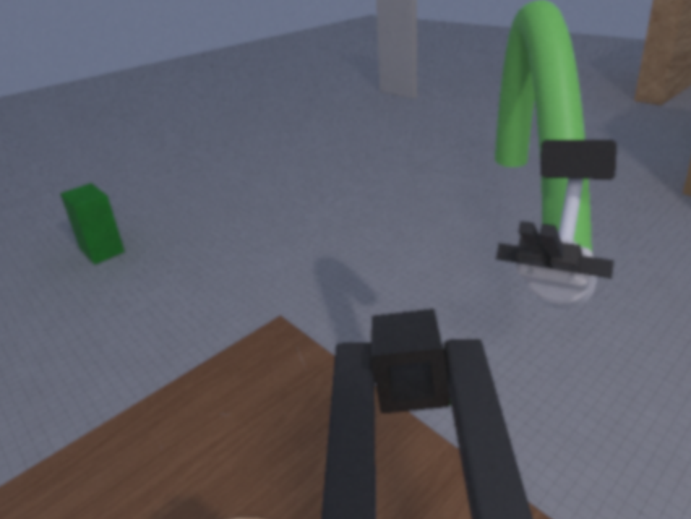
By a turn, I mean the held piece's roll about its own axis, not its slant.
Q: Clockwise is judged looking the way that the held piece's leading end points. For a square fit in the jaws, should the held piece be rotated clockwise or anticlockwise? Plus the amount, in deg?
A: Clockwise, 5 deg
